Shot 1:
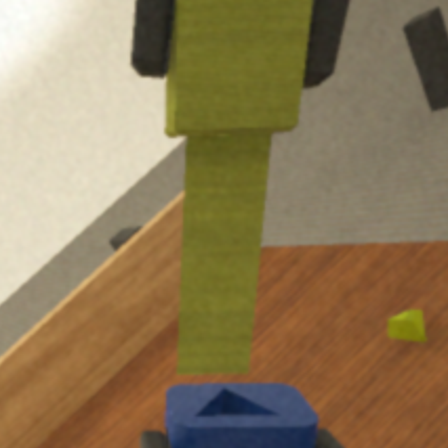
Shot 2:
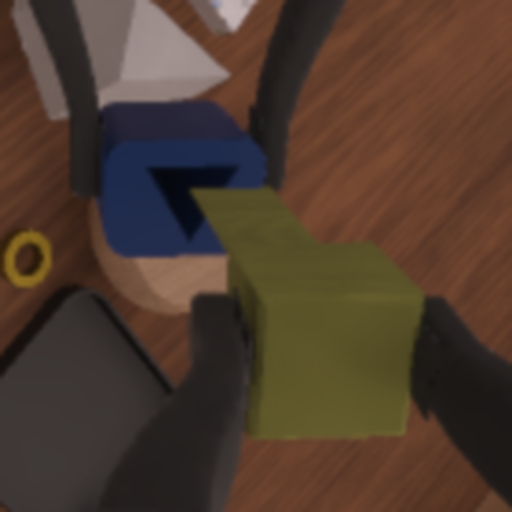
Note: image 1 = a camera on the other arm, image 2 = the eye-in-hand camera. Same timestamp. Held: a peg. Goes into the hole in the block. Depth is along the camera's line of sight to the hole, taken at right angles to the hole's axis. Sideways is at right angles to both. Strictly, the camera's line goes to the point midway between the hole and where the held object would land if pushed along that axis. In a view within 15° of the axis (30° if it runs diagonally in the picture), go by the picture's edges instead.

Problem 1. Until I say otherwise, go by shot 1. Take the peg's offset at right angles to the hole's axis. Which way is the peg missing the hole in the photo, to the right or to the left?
It's missing it to the left.
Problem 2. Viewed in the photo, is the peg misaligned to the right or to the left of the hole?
Left
